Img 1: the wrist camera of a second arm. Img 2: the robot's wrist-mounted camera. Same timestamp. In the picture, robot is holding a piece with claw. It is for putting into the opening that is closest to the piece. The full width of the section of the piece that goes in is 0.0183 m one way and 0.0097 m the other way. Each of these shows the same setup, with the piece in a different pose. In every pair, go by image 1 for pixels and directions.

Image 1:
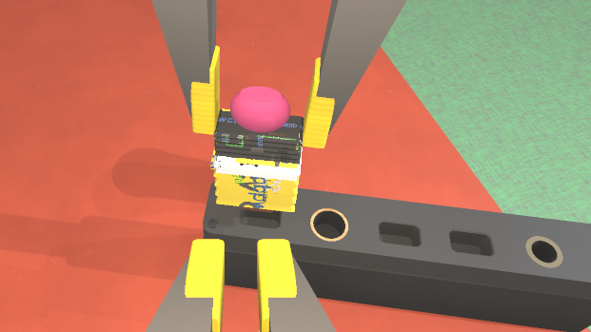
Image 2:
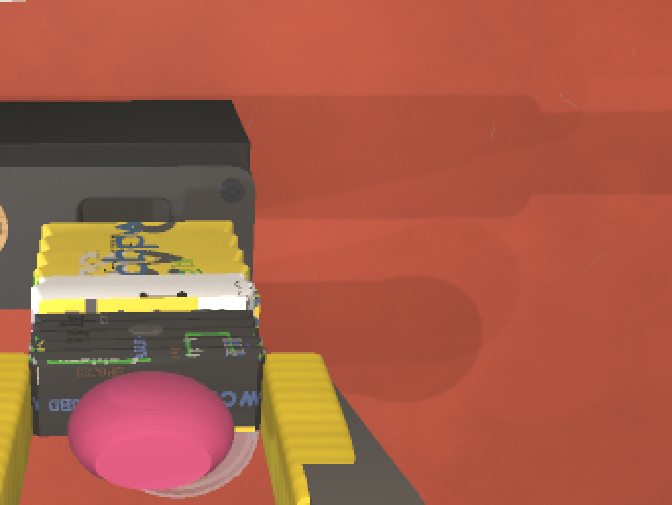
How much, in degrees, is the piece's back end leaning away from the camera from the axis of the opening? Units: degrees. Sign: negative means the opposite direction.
0
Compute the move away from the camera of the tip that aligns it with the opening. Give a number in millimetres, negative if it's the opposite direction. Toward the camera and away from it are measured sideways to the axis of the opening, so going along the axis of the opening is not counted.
-2.5
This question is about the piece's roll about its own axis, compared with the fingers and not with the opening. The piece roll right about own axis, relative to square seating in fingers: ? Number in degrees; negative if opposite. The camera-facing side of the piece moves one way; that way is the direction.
0
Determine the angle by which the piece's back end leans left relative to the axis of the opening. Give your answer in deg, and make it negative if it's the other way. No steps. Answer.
1
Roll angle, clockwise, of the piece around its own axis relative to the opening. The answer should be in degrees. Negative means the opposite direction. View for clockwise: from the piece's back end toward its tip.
0
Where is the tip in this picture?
(256, 203)
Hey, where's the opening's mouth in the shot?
(260, 215)
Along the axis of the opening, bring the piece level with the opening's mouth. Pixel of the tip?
(256, 211)

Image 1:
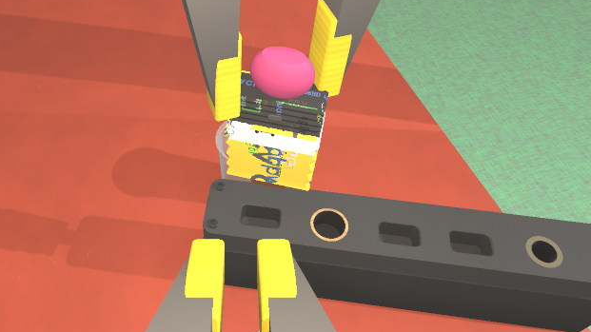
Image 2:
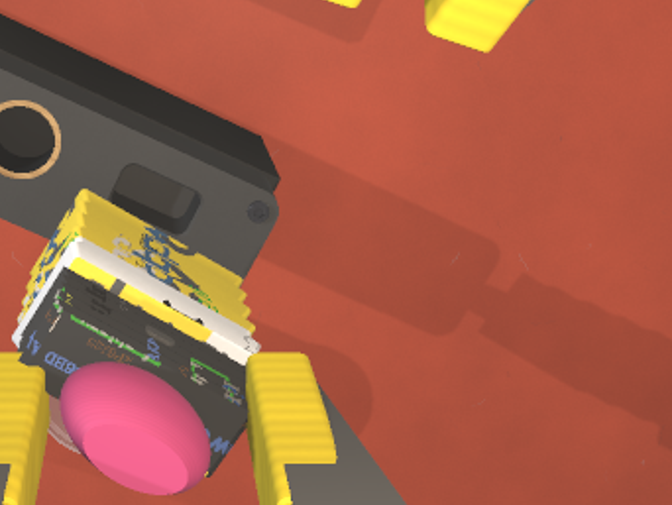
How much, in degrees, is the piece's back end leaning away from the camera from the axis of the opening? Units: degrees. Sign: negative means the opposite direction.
-1
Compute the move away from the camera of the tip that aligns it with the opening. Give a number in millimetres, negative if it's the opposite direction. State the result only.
-4.5
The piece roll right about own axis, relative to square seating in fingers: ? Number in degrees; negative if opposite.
-31
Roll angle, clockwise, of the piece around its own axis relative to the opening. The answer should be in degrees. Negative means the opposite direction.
6
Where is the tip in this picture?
(269, 178)
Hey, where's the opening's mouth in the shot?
(260, 215)
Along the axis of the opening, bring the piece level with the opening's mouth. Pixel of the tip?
(266, 209)
